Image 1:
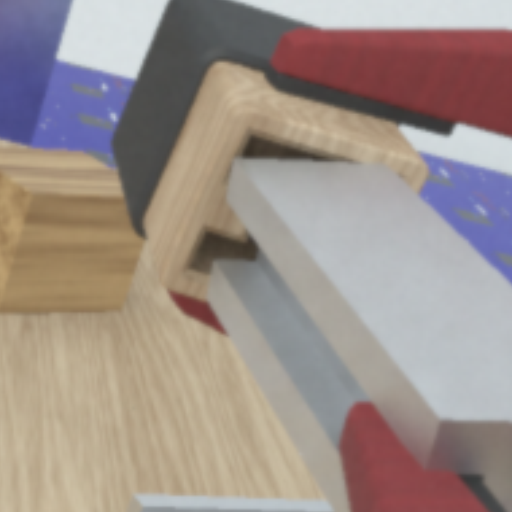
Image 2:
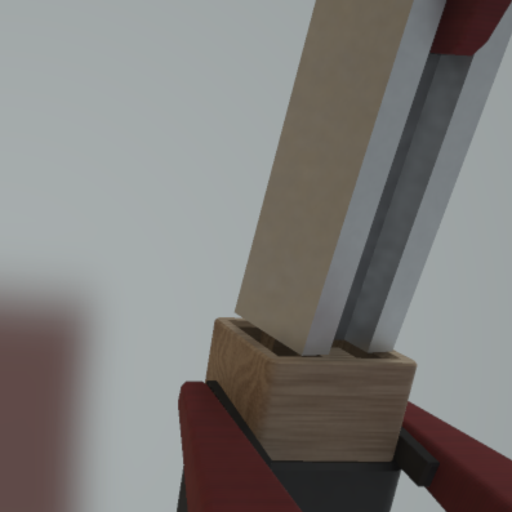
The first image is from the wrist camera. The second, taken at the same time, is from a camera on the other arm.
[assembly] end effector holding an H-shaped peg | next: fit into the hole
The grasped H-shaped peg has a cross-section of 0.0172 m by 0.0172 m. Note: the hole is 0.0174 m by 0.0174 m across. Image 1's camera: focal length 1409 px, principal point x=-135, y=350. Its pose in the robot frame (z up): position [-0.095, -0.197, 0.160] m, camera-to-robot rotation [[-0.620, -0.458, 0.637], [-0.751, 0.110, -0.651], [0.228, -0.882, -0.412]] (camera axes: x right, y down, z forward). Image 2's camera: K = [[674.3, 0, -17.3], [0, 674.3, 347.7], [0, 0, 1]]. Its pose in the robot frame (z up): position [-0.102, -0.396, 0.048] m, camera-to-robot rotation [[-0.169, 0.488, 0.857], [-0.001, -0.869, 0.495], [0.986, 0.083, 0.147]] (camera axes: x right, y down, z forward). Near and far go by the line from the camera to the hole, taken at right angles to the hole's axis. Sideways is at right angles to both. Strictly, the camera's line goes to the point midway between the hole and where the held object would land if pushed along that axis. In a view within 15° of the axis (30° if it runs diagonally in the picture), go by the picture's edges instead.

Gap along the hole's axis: 1.2 mm
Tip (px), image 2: x=309, y=331
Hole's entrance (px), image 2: x=307, y=338
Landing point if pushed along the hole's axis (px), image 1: x=291, y=228
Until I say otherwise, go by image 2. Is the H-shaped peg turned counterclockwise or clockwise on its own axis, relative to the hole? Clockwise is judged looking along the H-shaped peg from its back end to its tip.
Counterclockwise
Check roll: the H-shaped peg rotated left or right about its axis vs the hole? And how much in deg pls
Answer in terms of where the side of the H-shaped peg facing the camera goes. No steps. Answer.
Right, 13 degrees
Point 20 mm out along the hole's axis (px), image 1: x=332, y=310
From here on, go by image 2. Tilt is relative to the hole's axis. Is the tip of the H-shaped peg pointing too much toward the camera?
No
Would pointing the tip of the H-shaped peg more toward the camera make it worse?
No
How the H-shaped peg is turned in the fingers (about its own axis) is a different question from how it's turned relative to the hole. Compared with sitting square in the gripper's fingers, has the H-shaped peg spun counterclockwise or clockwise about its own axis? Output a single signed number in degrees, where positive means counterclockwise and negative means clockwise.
0
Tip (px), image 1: x=294, y=232
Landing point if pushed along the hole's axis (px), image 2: x=308, y=338
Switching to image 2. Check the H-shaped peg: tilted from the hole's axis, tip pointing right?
No
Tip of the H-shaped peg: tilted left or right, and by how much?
Left by 5°
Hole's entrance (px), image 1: x=291, y=228
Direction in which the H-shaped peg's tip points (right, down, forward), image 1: [-0.06, -0.48, 0.88]
